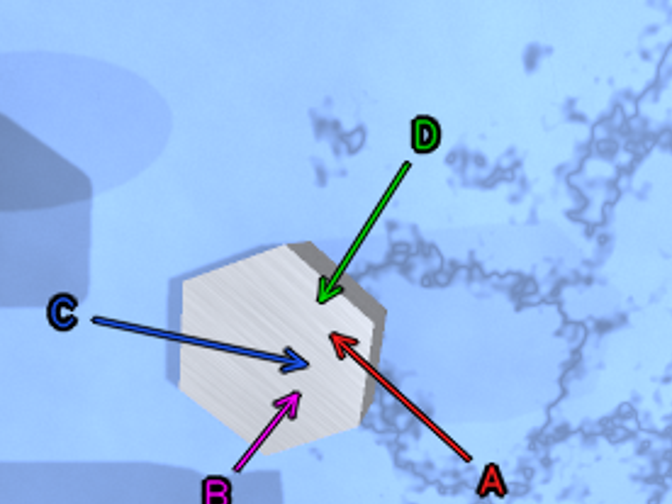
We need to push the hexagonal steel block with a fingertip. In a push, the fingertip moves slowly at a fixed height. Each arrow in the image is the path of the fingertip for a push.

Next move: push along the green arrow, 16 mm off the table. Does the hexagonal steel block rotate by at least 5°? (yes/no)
no
